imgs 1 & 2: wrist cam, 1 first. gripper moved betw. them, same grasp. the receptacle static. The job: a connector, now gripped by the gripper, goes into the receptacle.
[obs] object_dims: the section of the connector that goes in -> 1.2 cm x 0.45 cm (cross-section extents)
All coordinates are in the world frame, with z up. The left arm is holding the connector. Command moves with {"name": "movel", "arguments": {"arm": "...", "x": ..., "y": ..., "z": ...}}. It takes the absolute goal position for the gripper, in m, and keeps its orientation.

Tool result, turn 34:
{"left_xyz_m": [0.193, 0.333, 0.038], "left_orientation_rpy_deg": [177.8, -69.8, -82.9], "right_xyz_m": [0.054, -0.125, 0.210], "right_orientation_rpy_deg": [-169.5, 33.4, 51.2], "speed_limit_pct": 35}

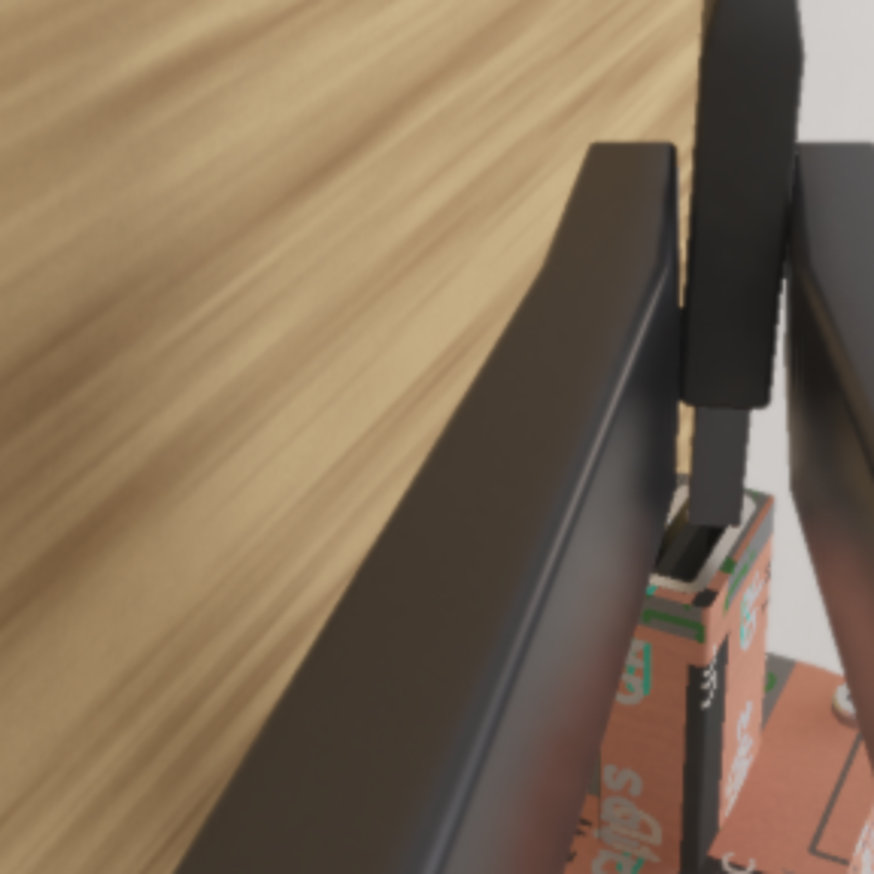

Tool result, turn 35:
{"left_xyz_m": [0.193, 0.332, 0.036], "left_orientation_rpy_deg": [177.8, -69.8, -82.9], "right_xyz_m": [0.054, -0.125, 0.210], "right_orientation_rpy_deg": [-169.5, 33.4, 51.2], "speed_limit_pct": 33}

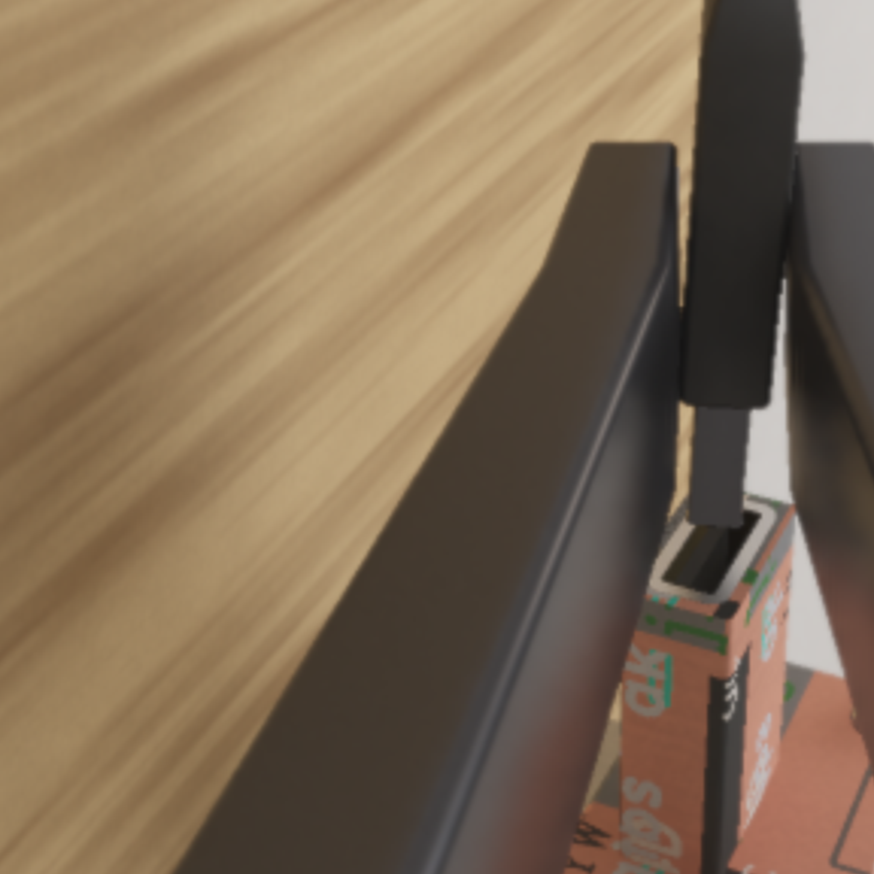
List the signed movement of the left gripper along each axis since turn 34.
[0.000, -0.001, -0.002]
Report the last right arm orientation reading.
[-169.5, 33.4, 51.2]
